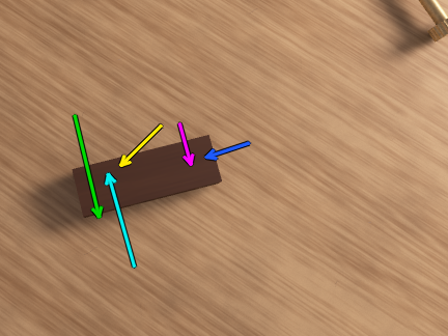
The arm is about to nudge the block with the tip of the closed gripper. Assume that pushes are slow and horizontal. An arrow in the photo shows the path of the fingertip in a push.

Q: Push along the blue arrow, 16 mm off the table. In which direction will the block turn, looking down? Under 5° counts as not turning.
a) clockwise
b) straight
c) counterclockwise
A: b
